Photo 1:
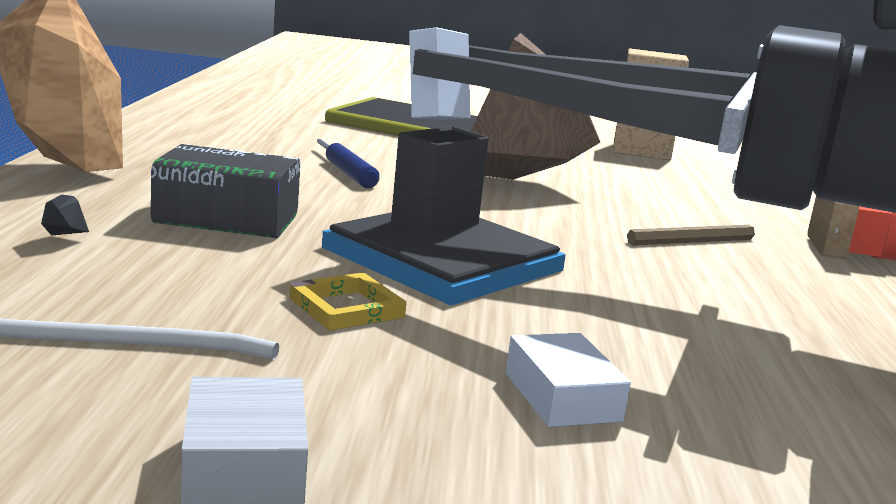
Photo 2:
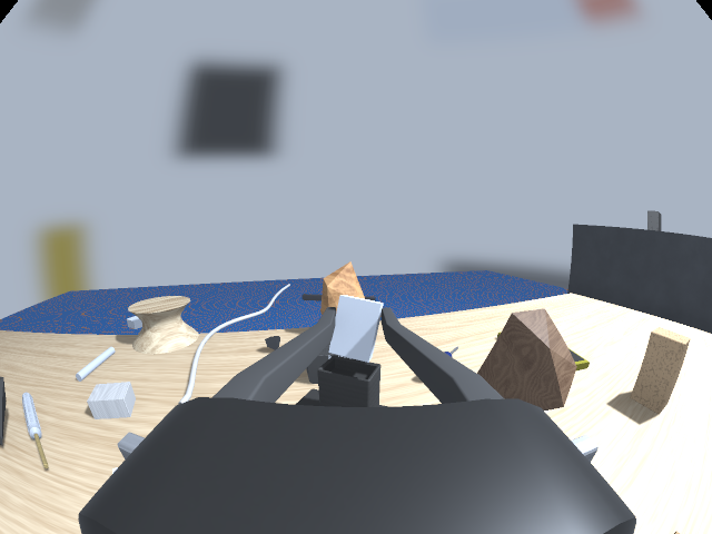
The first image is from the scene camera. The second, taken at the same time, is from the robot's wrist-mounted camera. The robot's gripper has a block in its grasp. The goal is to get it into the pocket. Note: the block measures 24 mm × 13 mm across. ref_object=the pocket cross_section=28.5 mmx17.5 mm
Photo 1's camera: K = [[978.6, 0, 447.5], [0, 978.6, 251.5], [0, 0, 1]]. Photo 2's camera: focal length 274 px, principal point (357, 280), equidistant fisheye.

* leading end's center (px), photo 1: (441, 118)
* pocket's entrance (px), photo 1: (444, 134)
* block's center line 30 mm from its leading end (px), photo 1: (439, 43)
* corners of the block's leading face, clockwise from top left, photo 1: (411, 117), (438, 116), (470, 118), (444, 120)
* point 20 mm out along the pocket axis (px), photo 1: (449, 86)
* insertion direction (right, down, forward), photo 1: [-0.10, 0.94, 0.33]
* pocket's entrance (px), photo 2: (349, 367)
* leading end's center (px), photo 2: (350, 355)
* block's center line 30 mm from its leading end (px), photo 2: (360, 306)
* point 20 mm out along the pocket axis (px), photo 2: (349, 336)
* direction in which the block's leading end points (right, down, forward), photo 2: [-0.20, 0.98, -0.03]
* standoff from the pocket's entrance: 6.5 mm
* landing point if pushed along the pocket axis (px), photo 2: (350, 365)
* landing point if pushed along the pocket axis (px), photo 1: (439, 133)
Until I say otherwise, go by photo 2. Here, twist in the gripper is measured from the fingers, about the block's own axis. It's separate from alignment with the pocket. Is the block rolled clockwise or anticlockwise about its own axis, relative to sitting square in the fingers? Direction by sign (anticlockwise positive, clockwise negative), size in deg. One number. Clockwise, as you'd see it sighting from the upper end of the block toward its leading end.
-11
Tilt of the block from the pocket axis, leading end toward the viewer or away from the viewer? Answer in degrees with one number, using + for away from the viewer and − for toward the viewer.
-12
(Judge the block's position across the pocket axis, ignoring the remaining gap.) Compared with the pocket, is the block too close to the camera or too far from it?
Too far
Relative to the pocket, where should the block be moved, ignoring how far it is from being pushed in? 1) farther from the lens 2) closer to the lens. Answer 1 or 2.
2
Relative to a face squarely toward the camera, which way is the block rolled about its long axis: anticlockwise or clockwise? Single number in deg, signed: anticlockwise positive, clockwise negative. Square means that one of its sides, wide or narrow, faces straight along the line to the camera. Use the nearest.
-10
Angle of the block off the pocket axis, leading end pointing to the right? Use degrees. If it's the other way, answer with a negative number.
-12
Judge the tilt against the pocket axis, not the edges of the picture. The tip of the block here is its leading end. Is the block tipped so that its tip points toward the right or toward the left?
Its tip points toward the left.
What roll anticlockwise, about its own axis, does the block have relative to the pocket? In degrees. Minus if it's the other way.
10
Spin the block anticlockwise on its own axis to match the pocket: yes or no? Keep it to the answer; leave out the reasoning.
no
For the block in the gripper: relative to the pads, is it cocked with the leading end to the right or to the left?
left
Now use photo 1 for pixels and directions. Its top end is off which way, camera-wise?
Away from the camera.
